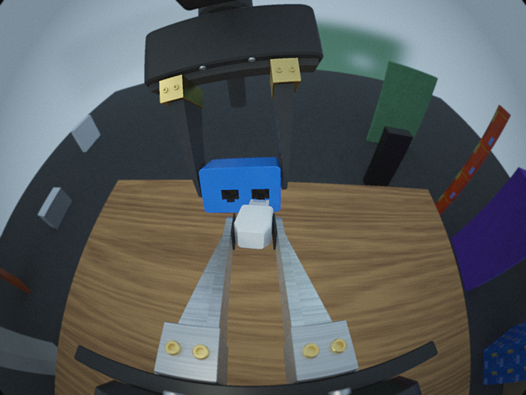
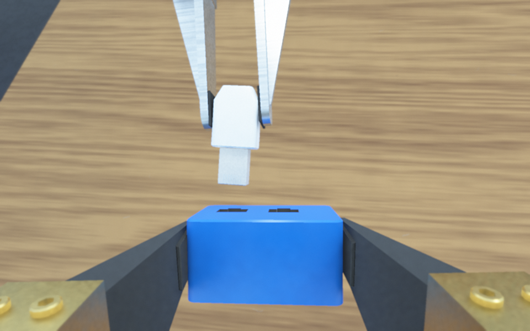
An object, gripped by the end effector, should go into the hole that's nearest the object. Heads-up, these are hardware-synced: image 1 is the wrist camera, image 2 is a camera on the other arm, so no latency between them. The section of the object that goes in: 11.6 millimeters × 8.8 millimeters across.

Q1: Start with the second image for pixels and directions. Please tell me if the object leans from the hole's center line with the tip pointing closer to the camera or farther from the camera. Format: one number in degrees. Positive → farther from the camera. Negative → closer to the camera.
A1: 1
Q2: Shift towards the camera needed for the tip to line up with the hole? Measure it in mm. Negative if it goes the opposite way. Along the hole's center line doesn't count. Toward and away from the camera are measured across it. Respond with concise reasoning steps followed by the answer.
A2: The second image: tip at [233, 184], hole at [232, 210]
The first image: tip at [259, 204], hole at [260, 193]
Let g be the gap along the axis, d the offset away from the second image's camera, and s the offset to the right in the second image
s ≈ 0.5 mm
In the second image it looks 11.0 mm out along the axis: 0.99 g + 0.17 d = 11.0
In the first image it looks 6.7 mm out along the axis: 0.38 g + 0.89 d + 0.27 s = 6.7
Solving: g = 10.6 mm, d = 2.8 mm
Final answer: 2.8
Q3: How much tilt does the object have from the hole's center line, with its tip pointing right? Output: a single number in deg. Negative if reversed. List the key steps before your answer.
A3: Tip at [233, 184]
30 mm back along its center line: [237, 111]
If it were straight, that would be at [232, 111]
The difference has a component of 5.1 px right
At about 2.43 px/mm, that's 5.1 / 2.43 = 2.1 mm
Its back end leans asin(2.1 / 30) = 4° that way, so its tip points left
Final answer: -4
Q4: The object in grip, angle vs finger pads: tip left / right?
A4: left
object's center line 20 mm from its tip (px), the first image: [255, 219]
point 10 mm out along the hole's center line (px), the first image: [259, 199]
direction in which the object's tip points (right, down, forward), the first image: [0.09, -0.39, 0.92]
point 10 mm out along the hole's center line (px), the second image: [232, 186]
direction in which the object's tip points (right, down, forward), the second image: [-0.06, 1.00, 0.03]
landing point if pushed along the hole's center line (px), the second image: [233, 209]
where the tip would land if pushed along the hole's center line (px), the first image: [260, 197]
